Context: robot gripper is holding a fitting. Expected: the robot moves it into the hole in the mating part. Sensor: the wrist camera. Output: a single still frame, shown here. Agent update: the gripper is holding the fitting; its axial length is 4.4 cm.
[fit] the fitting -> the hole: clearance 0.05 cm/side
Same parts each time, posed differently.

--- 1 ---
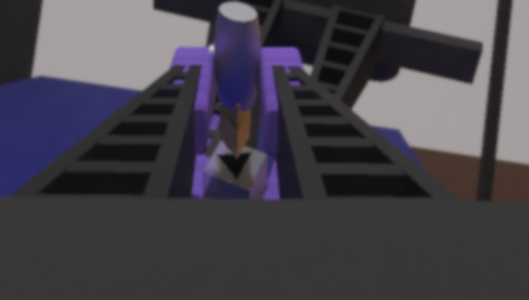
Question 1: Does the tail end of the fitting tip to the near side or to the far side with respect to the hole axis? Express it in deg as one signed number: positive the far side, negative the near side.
-0.1
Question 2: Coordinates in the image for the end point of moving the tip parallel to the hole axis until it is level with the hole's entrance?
[235, 161]

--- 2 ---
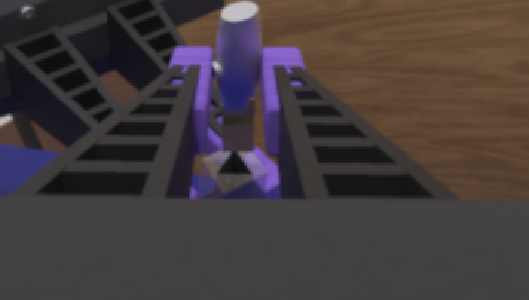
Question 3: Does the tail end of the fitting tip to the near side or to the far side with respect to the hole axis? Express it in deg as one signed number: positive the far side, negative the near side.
-0.8
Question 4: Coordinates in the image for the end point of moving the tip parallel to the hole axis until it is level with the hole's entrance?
[234, 165]

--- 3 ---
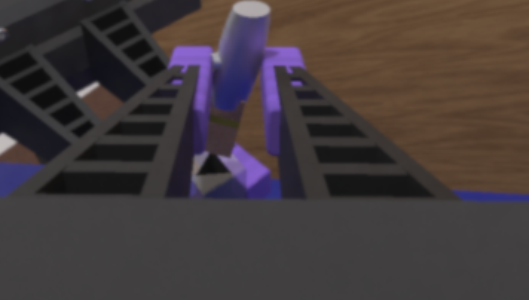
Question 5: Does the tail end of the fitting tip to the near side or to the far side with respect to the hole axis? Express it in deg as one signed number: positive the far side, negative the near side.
2.9
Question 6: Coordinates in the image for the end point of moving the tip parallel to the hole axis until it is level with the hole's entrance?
[217, 171]

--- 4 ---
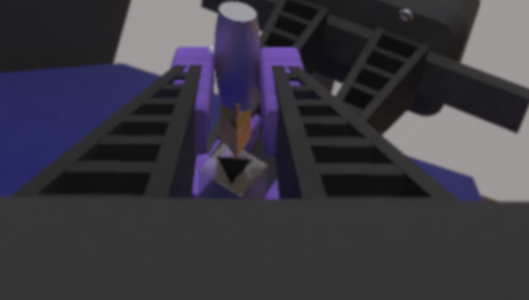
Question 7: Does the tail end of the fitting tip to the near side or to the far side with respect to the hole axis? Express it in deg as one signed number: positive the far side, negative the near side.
-1.0
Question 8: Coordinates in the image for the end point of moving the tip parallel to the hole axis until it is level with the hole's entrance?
[235, 158]

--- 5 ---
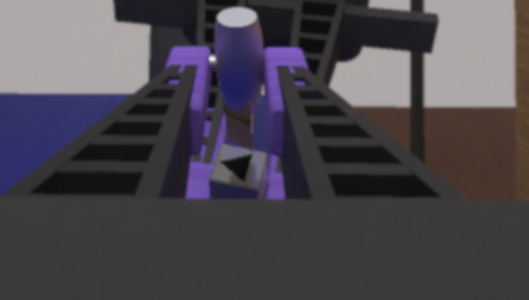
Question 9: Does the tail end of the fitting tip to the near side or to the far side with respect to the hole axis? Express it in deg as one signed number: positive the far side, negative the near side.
-2.8
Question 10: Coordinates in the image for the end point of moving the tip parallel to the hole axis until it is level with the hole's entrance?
[244, 167]

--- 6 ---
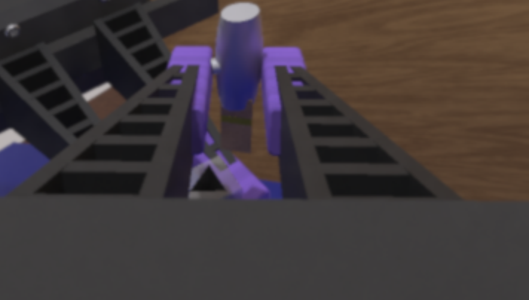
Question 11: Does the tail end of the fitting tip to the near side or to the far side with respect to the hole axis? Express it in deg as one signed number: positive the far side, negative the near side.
0.0
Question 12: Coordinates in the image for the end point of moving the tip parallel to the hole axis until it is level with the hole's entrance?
[236, 167]

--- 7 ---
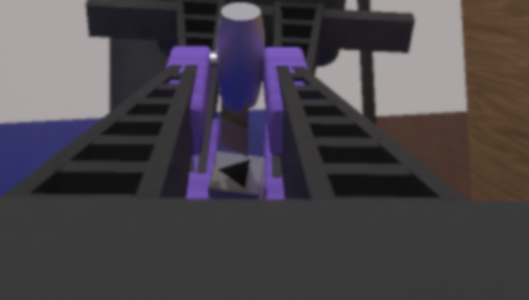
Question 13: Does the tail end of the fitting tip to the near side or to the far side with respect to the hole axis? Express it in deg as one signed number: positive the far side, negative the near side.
0.0
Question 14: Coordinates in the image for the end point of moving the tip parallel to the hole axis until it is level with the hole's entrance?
[238, 171]
